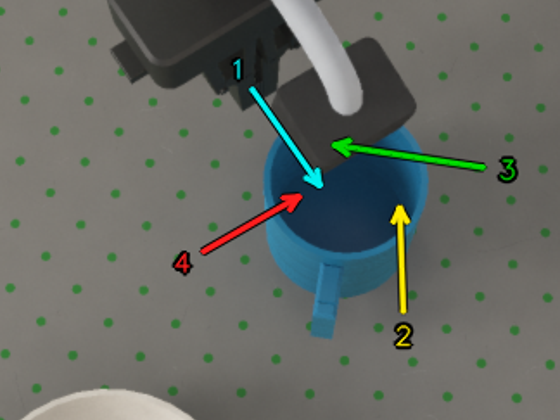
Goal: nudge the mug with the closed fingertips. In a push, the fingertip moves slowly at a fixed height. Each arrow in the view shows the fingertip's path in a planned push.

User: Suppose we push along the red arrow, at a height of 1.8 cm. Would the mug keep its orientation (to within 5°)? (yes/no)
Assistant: no

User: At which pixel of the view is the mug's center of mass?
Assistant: (339, 219)

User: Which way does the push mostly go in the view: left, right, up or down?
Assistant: right

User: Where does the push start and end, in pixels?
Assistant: From (203, 251) to (298, 196)
